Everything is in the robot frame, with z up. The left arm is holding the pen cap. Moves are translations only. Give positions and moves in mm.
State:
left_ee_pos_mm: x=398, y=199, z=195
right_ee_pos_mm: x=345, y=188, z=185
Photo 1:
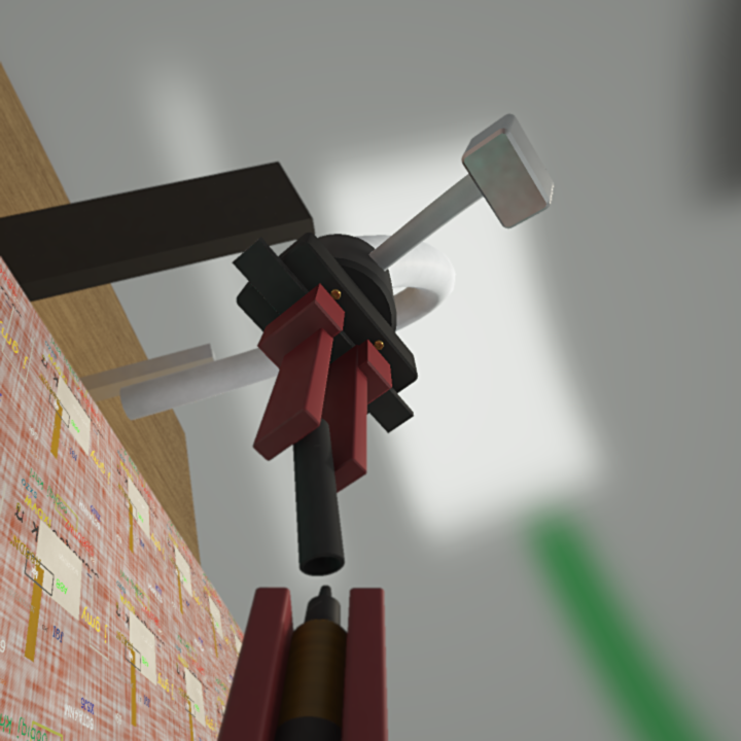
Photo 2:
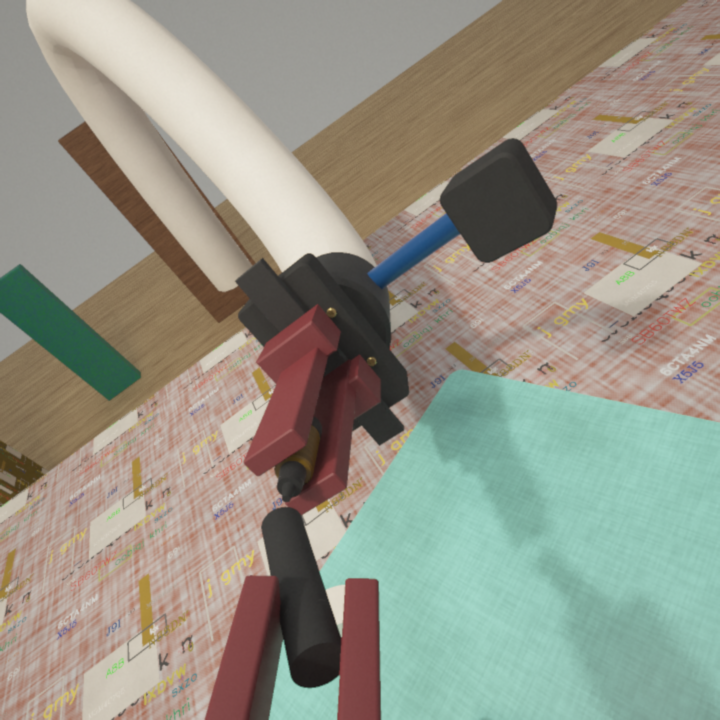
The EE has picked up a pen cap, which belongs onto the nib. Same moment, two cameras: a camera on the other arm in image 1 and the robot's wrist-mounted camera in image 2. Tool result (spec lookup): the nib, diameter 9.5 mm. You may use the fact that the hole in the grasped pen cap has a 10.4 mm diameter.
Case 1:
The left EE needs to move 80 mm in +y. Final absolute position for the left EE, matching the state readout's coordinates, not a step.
x=398, y=279, z=195
